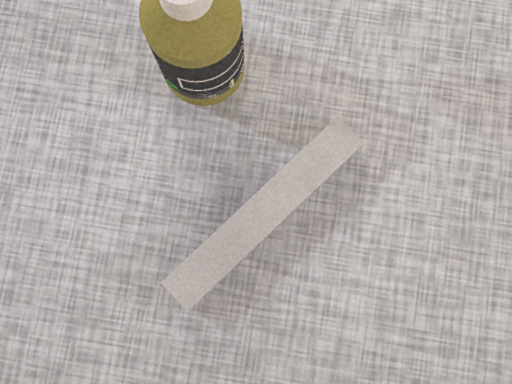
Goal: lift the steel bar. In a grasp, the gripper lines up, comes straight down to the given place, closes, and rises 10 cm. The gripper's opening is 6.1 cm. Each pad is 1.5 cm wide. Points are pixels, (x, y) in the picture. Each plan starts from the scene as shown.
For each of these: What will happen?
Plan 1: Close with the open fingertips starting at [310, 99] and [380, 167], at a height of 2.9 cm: The fingers miss it, and close on air.
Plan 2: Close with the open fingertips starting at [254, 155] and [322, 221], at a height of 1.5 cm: It's held firmly, and lifts cleanly.
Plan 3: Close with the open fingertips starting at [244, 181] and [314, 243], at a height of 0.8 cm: It's held firmly, and lifts cleanly.
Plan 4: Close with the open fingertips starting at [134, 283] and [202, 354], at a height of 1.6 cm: The fingers miss it, and close on air.
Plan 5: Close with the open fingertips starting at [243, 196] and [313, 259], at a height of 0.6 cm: It's held firmly, and lifts cleanly.
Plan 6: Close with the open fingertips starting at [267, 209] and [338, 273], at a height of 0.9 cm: A finger hits the steel bar on the way in.
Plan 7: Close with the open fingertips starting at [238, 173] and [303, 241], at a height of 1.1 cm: It's held firmly, and lifts cleanly.
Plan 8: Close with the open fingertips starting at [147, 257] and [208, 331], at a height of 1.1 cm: It swings in the fingers, since they grip too far from its center of mass.
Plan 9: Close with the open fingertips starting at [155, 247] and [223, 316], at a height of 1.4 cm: It swings in the fingers, since they grip too far from its center of mass.
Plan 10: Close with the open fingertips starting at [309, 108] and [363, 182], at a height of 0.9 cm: It swings in the fingers, since they grip too far from its center of mass.
